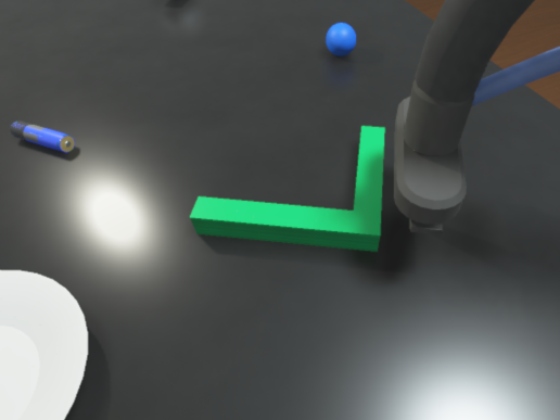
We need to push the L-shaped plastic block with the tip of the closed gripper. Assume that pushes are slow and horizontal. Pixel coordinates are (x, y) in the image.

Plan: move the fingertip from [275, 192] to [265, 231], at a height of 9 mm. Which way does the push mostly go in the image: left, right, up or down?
down

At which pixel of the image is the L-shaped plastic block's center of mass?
[323, 201]

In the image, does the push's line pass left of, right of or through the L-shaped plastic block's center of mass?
Left of it

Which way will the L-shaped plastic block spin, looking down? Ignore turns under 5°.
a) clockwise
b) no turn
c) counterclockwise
c
